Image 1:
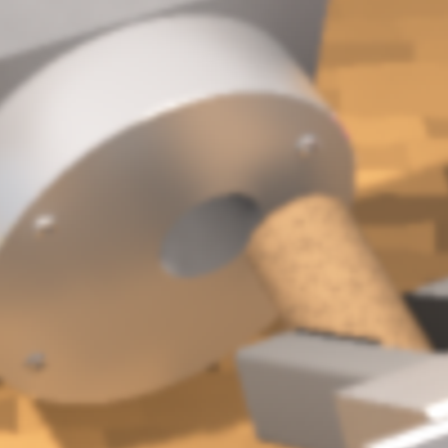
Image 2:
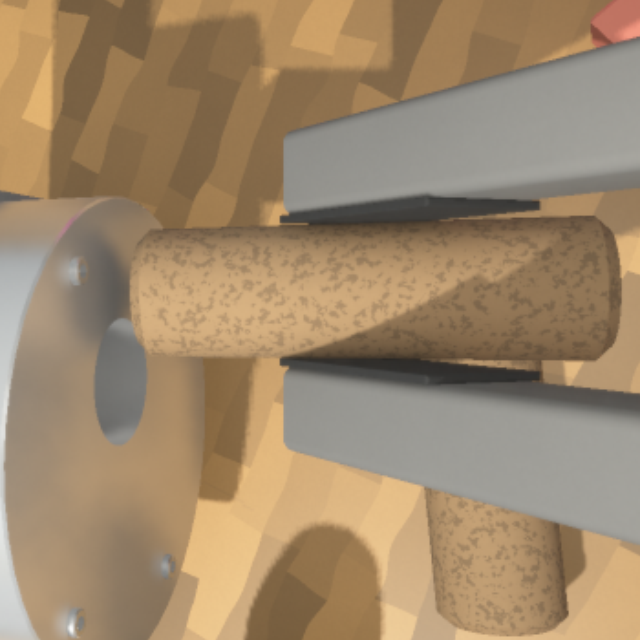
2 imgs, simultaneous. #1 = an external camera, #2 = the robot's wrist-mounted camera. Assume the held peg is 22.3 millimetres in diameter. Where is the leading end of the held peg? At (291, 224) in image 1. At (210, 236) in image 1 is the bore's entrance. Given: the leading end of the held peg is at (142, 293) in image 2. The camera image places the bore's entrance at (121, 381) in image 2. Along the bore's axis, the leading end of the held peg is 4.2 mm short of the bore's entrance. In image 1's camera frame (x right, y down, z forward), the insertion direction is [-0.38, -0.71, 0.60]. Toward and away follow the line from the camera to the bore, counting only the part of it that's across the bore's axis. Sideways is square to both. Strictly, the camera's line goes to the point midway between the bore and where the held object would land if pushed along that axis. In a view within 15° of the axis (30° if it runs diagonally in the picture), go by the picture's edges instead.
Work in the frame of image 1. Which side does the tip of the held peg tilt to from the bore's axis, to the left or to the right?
right

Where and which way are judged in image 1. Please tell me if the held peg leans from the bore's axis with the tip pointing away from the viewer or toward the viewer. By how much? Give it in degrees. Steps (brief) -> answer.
Tip at (291, 224)
20 mm back along its center line: (337, 303)
If it were straight, that would be at (339, 292)
The difference has a component of 9.6 px away from the viewer
At about 2.82 px/mm, that's 9.6 / 2.82 = 3.4 mm
Its rear end leans asin(3.4 / 20) = 10° that way, so its tip points toward the viewer
Answer: toward, 10°

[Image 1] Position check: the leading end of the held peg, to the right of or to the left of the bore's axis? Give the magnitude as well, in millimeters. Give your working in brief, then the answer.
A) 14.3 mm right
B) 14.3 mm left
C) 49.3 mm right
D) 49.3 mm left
Tip at (291, 224), bore at (210, 236)
Gap along the axis ≈ 4.2 mm
Pushed straight in, it lands at (281, 210)
Its miss has a component of 72.4 px to the right
Scale that way ≈ 5.05 px/mm
Offset = 72.4 / 5.05 = 14.3 mm
Answer: A
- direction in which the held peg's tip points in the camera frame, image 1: [-0.39, -0.81, 0.44]
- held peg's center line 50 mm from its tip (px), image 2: (449, 289)
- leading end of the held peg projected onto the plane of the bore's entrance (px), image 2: (120, 293)
